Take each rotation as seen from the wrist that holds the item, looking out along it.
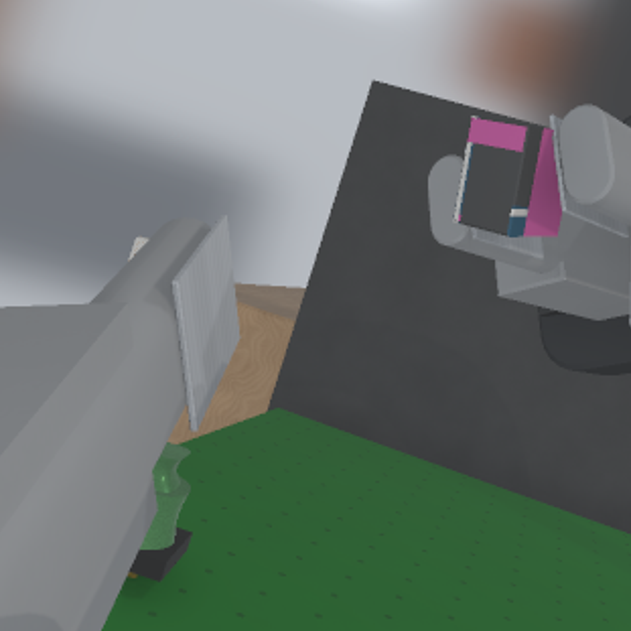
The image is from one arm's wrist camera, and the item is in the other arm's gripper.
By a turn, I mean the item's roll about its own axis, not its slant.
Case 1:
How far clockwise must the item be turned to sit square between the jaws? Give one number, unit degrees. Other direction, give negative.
27
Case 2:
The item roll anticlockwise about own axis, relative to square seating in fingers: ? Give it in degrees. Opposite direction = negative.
27
